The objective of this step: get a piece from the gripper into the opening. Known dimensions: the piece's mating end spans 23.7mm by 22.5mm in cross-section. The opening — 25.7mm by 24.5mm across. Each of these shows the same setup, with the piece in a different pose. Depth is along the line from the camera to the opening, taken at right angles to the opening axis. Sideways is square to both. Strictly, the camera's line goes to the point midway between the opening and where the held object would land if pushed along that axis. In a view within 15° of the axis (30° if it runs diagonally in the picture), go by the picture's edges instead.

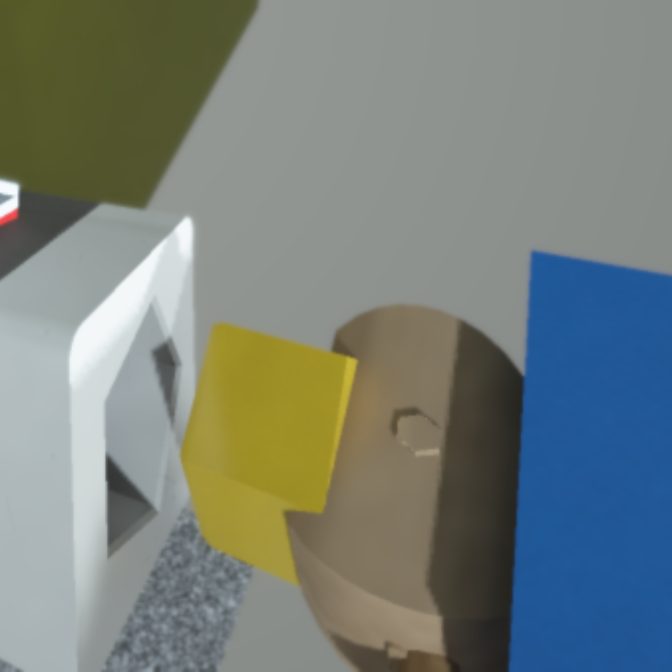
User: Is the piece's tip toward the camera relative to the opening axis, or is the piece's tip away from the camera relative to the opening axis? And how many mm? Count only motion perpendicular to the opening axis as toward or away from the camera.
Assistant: 2.7 mm away
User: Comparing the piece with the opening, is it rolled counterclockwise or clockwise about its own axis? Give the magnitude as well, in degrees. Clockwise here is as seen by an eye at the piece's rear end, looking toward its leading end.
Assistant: 26° counterclockwise
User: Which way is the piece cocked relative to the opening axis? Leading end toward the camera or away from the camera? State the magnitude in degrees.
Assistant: 3° away
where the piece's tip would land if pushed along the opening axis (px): (155,399)

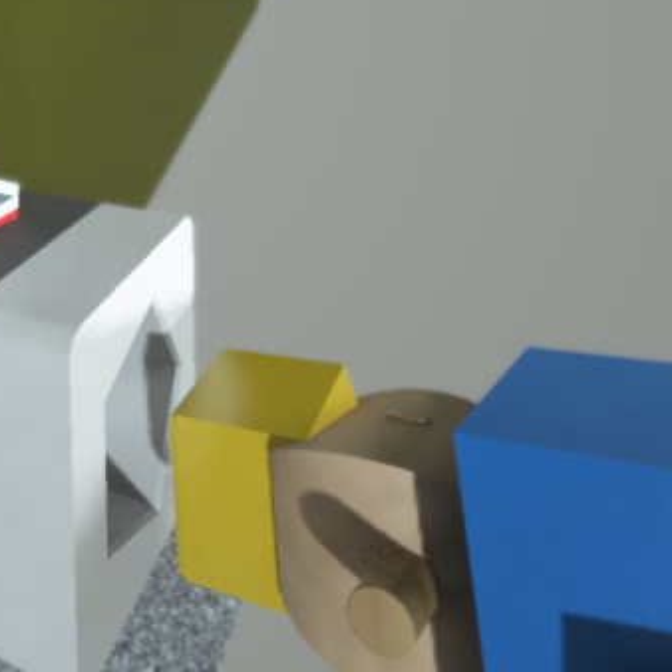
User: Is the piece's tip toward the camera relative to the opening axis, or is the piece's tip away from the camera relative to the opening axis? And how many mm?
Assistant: 1.6 mm away
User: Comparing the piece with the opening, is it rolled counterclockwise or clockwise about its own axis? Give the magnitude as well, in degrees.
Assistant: 15° clockwise
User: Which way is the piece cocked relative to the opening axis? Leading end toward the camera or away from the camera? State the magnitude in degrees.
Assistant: 10° away
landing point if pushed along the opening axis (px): (145,446)

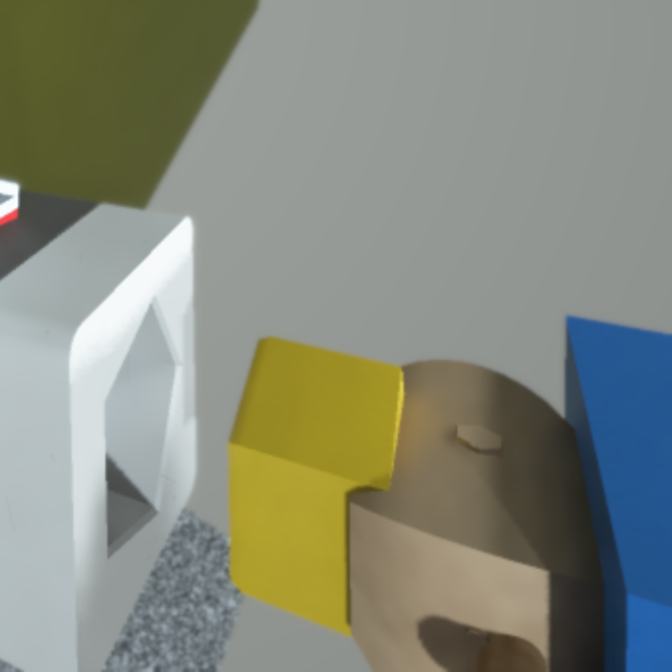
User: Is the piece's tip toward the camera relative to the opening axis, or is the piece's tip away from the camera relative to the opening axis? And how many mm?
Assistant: 0.0 mm
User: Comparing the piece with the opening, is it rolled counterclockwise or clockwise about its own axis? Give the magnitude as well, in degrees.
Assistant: 0°
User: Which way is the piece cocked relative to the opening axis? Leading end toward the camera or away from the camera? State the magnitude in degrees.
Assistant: 0°
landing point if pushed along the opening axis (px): (144,422)

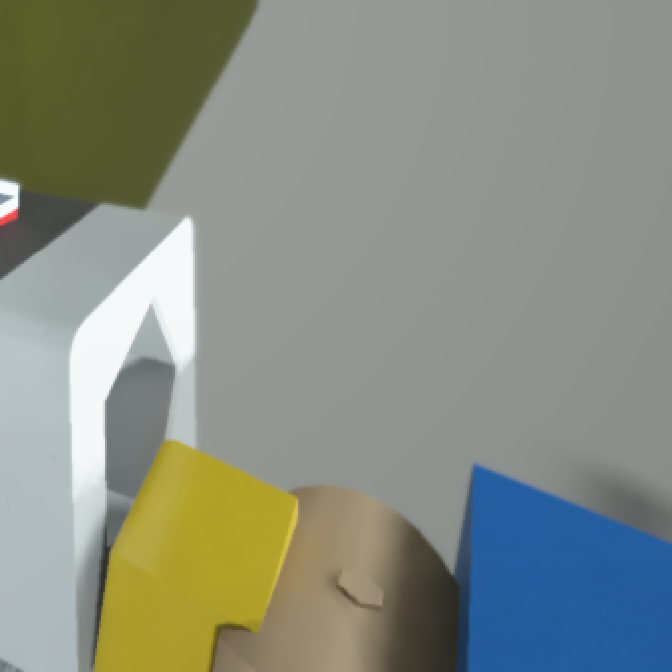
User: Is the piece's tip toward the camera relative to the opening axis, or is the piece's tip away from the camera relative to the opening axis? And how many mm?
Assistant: 0.1 mm toward
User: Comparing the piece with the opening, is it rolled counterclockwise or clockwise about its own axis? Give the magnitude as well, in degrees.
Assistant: 3° clockwise
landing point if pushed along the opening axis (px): (121,550)

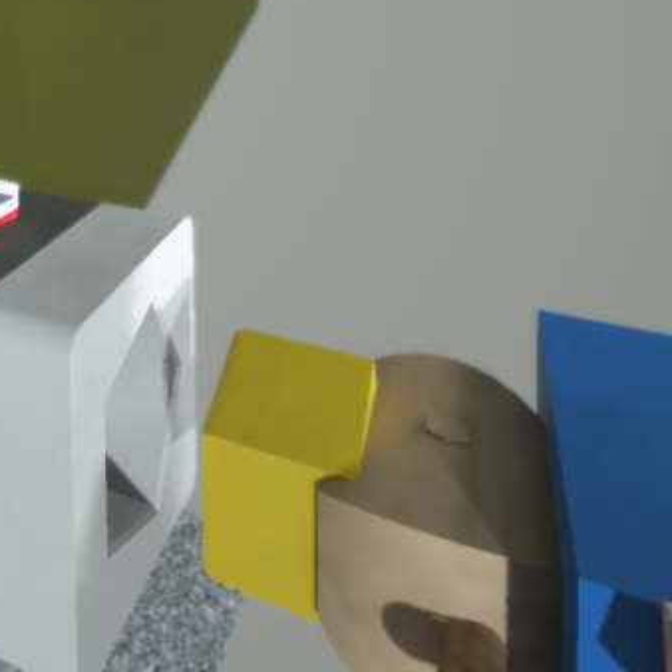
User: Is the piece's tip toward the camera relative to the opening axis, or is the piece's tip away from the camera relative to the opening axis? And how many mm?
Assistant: 0.2 mm toward
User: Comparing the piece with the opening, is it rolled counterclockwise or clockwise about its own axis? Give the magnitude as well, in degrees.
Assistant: 0°
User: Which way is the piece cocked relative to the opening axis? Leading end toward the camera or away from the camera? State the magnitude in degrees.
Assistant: 0°
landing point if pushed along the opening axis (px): (144,421)

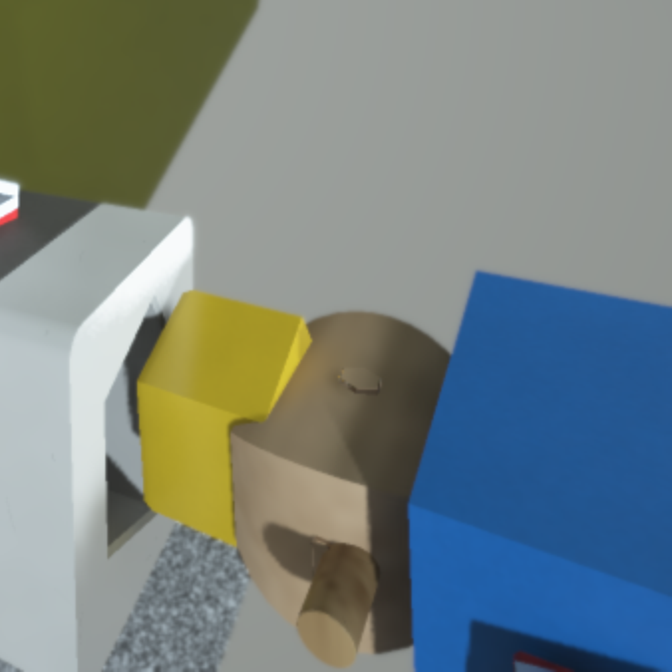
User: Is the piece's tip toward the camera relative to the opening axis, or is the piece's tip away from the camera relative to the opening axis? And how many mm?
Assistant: 3.9 mm away
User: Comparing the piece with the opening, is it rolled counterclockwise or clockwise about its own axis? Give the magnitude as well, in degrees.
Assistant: 3° counterclockwise
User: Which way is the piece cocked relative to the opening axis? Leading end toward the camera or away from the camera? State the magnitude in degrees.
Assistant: 5° away
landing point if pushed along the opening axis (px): (159,391)

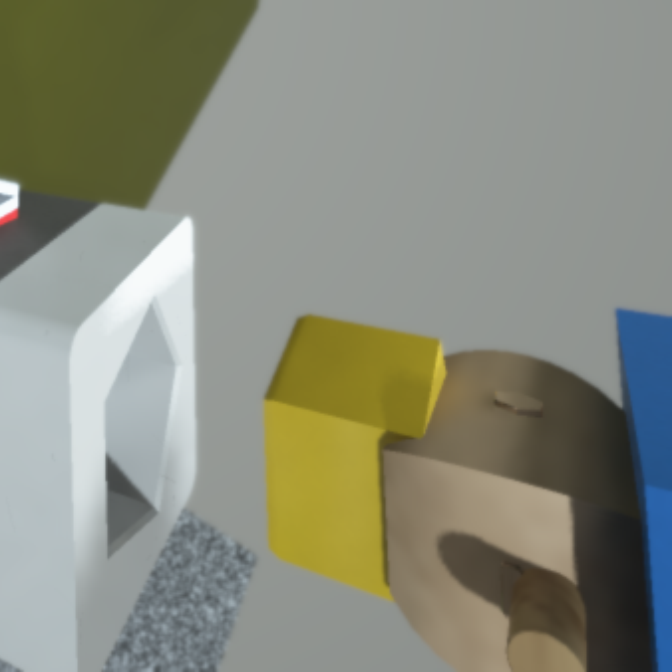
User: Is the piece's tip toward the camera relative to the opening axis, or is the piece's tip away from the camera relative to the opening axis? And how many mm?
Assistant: 1.2 mm away
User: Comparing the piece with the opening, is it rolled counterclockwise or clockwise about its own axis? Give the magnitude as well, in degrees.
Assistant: 7° clockwise
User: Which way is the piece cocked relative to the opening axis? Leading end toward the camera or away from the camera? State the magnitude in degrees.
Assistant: 5° away
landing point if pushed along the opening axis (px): (151,394)

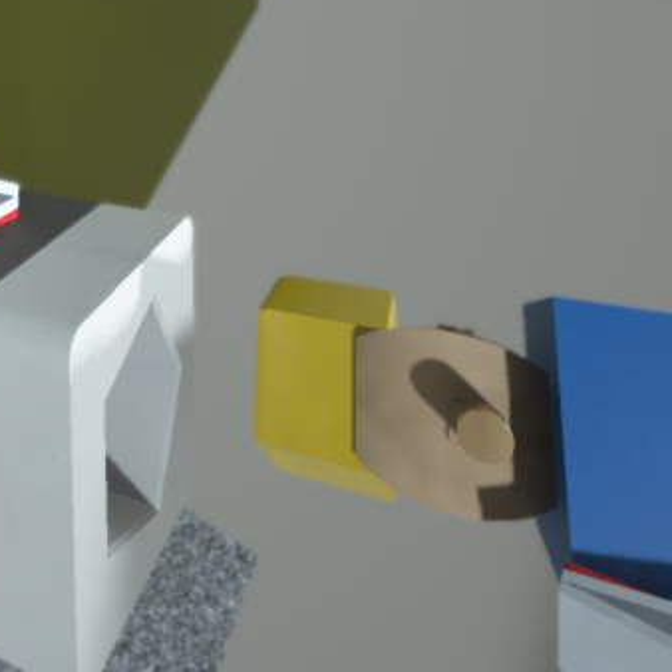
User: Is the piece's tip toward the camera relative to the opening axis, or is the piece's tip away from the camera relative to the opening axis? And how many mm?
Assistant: 16.5 mm away
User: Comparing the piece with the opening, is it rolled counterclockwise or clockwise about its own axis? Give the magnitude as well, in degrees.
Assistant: 23° clockwise
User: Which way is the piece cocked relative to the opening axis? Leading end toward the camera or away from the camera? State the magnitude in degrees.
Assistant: 1° toward
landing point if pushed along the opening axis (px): (193,349)
